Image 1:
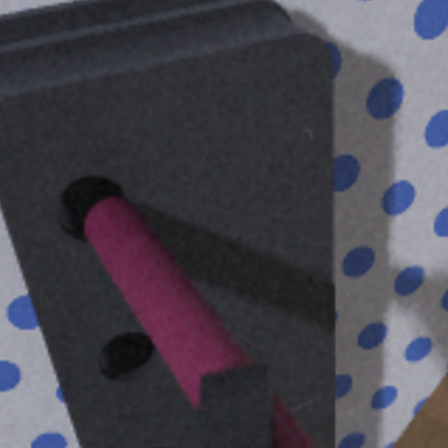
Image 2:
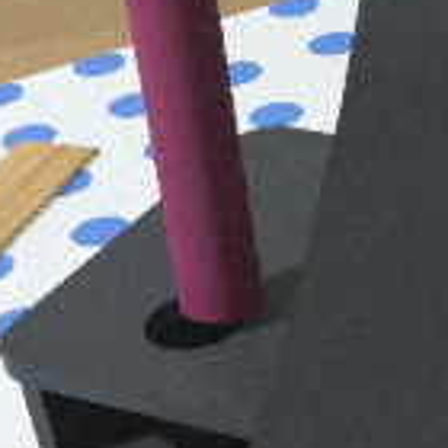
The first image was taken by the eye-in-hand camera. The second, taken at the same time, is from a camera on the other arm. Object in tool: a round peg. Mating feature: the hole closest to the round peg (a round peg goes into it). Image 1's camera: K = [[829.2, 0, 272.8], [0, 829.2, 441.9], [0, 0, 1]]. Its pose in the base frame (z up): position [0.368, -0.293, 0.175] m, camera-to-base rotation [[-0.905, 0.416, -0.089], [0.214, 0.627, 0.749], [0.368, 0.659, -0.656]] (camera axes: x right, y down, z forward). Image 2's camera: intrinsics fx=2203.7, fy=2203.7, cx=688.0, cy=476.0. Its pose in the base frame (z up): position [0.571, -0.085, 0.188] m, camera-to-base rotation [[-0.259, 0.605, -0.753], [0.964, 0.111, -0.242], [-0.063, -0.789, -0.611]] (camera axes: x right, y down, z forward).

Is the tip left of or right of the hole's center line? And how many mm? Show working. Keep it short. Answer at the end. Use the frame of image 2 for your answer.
Tip at x=222, y=302, hole at x=195, y=320
Gap along the axis ≈ 1.8 mm
Pushed straight in, it lands at x=225, y=314
Its miss has a component of 31.1 px right
Scale that way ≈ 8.08 px/mm
Offset = 31.1 / 8.08 = 3.8 mm
=> 3.8 mm right
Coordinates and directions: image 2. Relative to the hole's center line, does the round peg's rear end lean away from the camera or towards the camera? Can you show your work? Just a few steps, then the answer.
Tip at x=222, y=302
30 mm back along its center line: x=185, y=79
If it were straight, that would be at x=174, y=88
The difference has a component of 7.5 px away from the camera
At about 3.81 px/mm, that's 7.5 / 3.81 = 2.0 mm
Its rear end leans asin(2.0 / 30) = 4° that way, so its tip points towards the camera
=> Away
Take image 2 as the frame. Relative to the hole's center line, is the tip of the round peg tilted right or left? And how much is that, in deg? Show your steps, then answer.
Tip at x=222, y=302
30 mm back along its center line: x=185, y=79
If it were straight, that would be at x=174, y=88
The difference has a component of 12.9 px right
At about 8.63 px/mm, that's 12.9 / 8.63 = 1.5 mm
Its rear end leans asin(1.5 / 30) = 3° that way, so its tip points left
=> 3 degrees left
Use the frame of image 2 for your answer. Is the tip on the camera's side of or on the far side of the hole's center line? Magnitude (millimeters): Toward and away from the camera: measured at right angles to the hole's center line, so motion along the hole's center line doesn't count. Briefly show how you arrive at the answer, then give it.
Image 2: tip at x=222, y=302, hole at x=195, y=320
Image 1: tip at x=112, y=224, hole at x=93, y=209
Let g be the gap along the axis, d the offset away from image 2's camera, and s the offset to the right in image 2
s ≈ 3.8 mm
In image 2 it looks 1.5 mm out along the axis: 0.85 g + 0.53 d = 1.5
In image 1 it looks 2.0 mm across the axis (right is positive): 0.86 d + 0.51 s = 2.0
Solving: g = 1.7 mm, d = 0.1 mm
=> 0.1 mm to the far side
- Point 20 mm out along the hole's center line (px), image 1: x=120, y=267
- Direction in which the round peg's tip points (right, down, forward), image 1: [-0.44, -0.63, 0.64]
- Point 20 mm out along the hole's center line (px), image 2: x=162, y=182
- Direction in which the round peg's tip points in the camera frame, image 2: [0.03, 0.83, 0.55]
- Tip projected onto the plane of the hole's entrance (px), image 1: x=110, y=220
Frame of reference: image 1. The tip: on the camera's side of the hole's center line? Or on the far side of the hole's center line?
Far side
